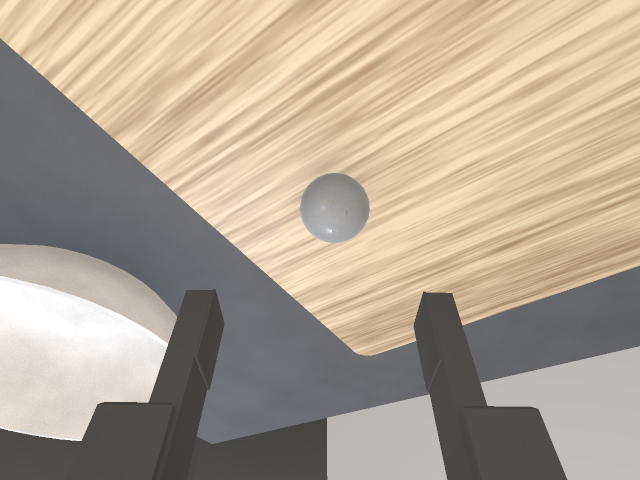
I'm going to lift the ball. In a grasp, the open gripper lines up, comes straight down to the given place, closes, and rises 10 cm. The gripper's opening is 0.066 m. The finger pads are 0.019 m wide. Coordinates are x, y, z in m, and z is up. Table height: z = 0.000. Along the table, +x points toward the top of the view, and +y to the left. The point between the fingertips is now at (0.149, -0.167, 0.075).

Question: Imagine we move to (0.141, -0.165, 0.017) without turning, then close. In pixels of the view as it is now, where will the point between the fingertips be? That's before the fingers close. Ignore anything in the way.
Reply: (317, 215)

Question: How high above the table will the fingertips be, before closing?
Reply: 0.017 m

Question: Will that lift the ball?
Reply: Yes.

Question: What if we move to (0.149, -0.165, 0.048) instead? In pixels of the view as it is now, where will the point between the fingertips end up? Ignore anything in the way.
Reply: (314, 251)

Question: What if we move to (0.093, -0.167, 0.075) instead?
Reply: (319, 387)
